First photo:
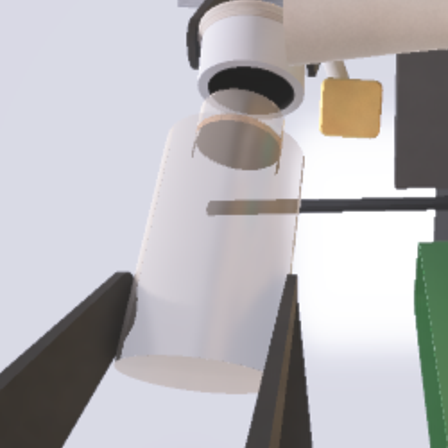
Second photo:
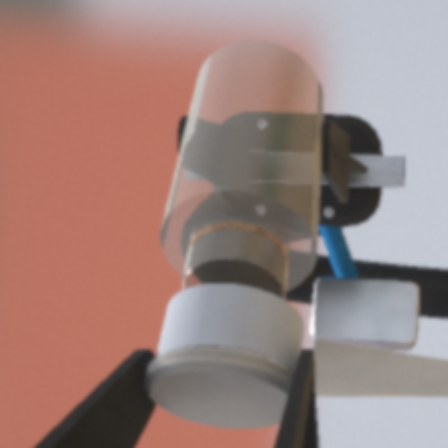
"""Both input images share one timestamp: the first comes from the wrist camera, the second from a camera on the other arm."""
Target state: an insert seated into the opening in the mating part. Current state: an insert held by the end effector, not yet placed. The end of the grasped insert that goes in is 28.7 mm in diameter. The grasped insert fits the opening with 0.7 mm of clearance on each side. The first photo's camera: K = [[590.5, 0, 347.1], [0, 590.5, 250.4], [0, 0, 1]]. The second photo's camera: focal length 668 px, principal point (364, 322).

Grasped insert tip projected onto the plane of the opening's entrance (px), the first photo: (245, 92)
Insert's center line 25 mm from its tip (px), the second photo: (242, 228)
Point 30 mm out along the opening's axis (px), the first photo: (246, 170)
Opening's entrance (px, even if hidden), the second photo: (237, 321)

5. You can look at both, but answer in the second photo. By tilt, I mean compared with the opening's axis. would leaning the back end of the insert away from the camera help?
no

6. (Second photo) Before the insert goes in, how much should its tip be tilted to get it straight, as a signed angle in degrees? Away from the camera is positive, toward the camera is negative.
+8°
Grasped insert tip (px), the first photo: (243, 115)
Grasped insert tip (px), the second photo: (234, 292)
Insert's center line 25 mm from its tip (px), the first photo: (233, 177)

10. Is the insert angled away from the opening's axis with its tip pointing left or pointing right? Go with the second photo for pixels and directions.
Right

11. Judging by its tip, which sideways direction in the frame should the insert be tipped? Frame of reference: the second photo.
Left
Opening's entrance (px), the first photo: (251, 92)
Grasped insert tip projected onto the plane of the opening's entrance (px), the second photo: (229, 320)
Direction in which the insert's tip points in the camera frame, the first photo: [0.07, -0.91, 0.42]

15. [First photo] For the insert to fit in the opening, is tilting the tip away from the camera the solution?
No
